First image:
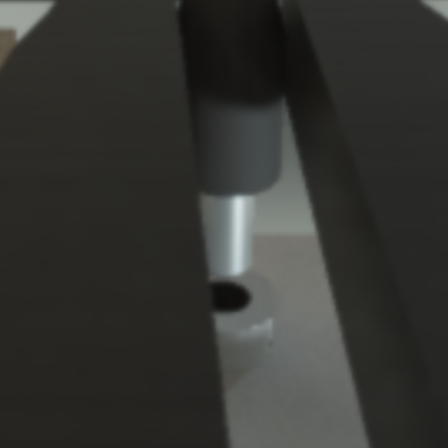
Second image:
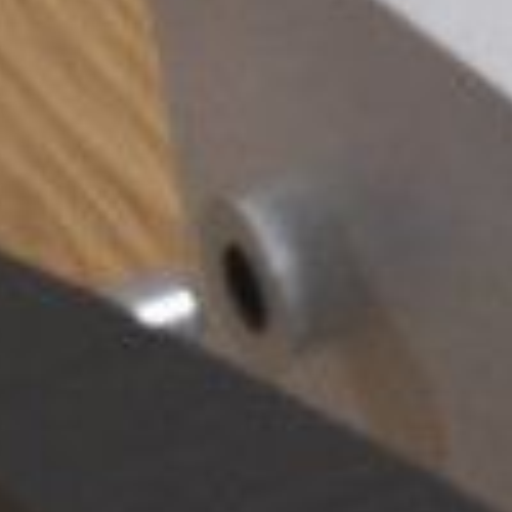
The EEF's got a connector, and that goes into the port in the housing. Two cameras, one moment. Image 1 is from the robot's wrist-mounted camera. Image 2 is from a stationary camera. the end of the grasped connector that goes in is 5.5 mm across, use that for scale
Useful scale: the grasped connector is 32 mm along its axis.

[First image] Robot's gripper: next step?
It's lined up and straight, so push it straight in.
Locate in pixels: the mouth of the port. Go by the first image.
x=222, y=297
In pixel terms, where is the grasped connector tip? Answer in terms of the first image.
x=223, y=266
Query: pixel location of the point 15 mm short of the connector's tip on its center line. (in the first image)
x=226, y=132
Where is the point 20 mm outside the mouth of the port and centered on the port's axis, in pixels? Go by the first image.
x=226, y=119
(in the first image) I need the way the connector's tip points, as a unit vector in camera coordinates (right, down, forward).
[0.03, 0.93, 0.36]
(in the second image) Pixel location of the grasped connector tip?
x=190, y=308
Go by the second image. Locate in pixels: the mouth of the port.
x=245, y=288
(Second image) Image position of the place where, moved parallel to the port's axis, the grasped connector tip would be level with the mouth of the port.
x=245, y=288
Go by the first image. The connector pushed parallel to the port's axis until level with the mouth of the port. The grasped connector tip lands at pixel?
x=222, y=297
